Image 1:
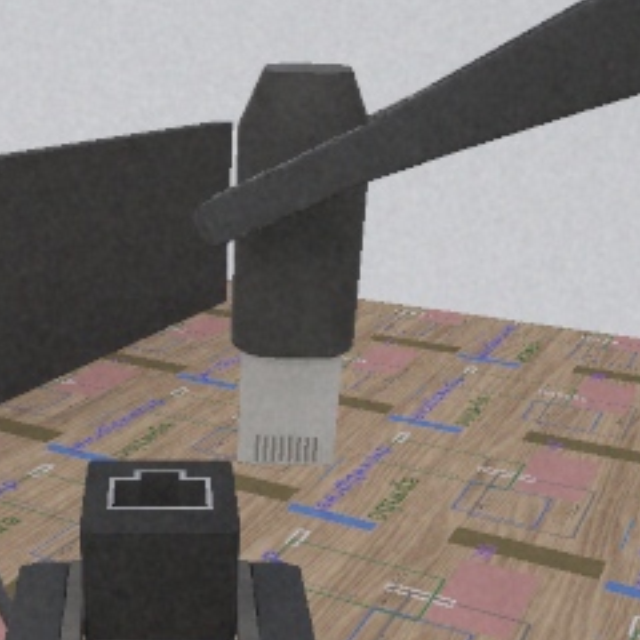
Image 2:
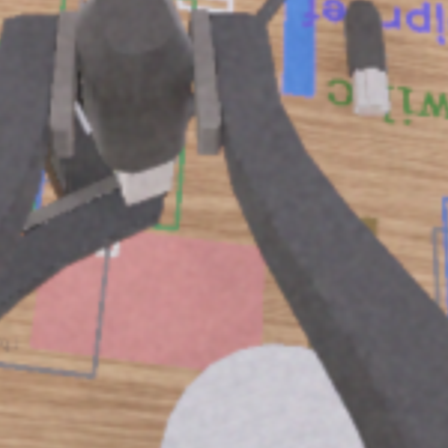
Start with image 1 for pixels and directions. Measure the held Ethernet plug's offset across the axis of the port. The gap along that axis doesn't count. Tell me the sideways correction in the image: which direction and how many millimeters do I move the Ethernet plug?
Left, 15.6 mm

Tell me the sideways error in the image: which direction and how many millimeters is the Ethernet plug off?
Right, 15.6 mm

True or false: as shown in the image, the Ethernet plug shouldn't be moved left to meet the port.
False

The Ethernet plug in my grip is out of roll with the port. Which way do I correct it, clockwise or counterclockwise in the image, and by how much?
Counterclockwise, by 4.9°.
